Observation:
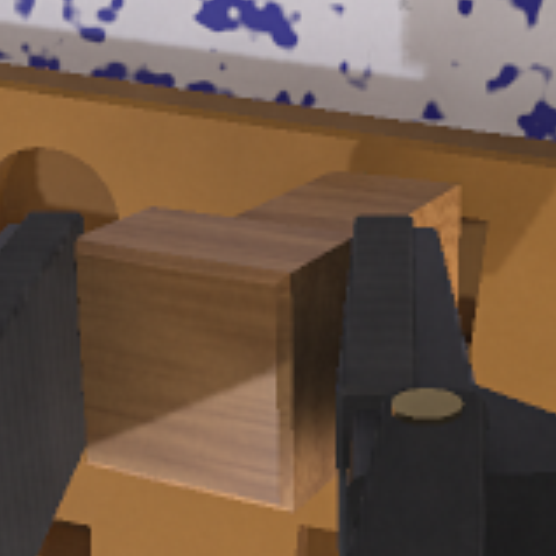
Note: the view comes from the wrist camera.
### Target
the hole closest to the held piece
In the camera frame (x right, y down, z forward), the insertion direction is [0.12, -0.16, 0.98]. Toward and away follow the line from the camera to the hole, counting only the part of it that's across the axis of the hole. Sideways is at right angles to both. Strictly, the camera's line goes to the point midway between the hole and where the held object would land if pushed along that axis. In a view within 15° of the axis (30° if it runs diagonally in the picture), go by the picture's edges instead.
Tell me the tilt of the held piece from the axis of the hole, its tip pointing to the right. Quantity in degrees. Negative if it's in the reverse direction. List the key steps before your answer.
Tip at x=395, y=243
30 mm back along its center line: x=277, y=315
If it were straight, that would be at x=358, y=324
The difference has a component of 77.9 px to the left
At about 9.9 px/mm, that's 77.9 / 9.9 = 7.9 mm
Its tail end leans asin(7.9 / 30) = 15° that way, so its tip points to the right
Answer: +15
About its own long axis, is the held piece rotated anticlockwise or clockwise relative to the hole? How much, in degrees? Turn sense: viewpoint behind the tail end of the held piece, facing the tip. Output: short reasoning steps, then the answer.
Across its tip, its midline runs from x=394, y=307 to x=395, y=177
Matched to the hole, that would run from x=387, y=306 to x=402, y=178
So it's rolled about 6° anticlockwise
Answer: 6° anticlockwise
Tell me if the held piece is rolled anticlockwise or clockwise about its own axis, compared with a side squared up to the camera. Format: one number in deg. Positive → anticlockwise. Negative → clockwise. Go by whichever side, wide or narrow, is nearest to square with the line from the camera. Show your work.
Across its tip, its midline runs from x=394, y=307 to x=395, y=177
Square to the camera, that would run from x=431, y=300 to x=359, y=185
So it's rolled about 36° clockwise
Answer: -36
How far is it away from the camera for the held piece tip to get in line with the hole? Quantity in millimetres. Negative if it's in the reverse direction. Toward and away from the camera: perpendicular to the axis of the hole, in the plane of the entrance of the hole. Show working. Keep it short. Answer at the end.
Tip at x=395, y=243, hole at x=404, y=281
Gap along the axis ≈ 4.9 mm
Pushed straight in, it lands at x=399, y=232
Its miss has a component of 43.7 px nearer to the camera
Scale that way ≈ 7.7 px/mm
Offset = 43.7 / 7.7 = 5.7 mm
Answer: +5.7
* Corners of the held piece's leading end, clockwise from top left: x=333, y=170, x=459, y=184, x=457, y=316, x=333, y=298
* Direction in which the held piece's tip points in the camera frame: [0.39, -0.14, 0.91]
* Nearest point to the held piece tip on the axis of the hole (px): x=399, y=293
